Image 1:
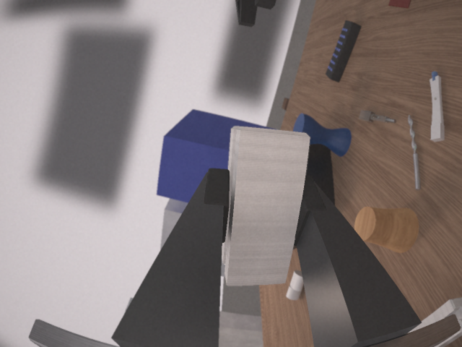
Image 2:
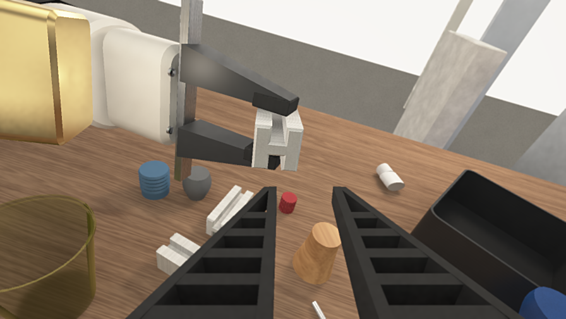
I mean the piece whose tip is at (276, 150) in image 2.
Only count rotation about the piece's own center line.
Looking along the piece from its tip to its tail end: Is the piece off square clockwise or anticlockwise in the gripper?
Anticlockwise
